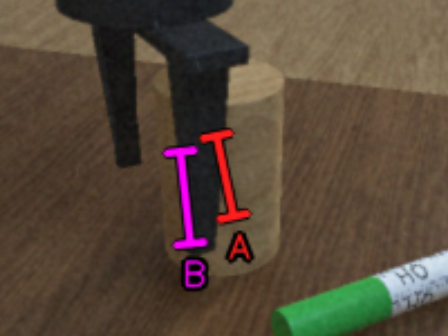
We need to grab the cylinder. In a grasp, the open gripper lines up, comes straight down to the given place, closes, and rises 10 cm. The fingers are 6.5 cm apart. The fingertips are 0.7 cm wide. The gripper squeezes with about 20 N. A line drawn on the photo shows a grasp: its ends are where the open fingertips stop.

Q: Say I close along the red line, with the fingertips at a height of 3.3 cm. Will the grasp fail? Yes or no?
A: No
